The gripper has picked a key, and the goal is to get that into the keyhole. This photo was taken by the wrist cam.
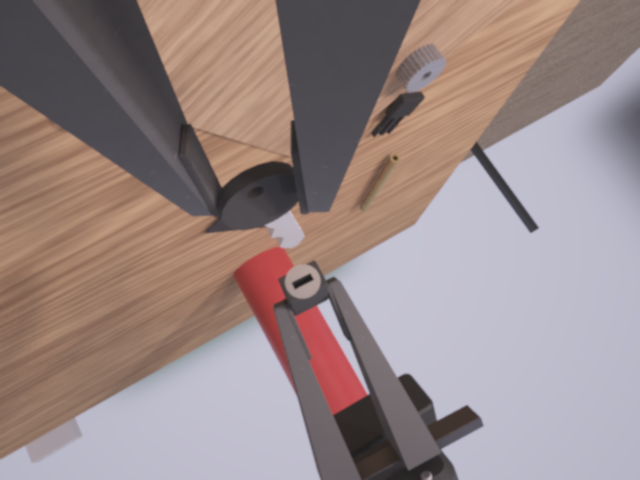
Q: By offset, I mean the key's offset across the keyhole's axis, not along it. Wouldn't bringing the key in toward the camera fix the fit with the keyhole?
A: No
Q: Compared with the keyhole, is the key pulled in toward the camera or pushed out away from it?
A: Pulled in
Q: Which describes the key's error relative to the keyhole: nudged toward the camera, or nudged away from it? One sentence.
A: It's nudged toward the camera.
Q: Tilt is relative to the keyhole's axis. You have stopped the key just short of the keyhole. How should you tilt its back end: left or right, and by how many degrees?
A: Right, 9°
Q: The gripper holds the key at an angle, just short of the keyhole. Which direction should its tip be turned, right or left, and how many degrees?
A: Left, 9 degrees
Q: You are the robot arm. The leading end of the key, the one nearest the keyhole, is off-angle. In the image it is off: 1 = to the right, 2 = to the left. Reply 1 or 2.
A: 1
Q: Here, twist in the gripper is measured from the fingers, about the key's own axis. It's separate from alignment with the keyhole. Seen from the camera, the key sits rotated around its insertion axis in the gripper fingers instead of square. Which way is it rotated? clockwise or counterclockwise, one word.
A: counterclockwise
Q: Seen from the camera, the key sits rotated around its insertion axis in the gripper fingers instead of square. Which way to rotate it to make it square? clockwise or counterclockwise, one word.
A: clockwise
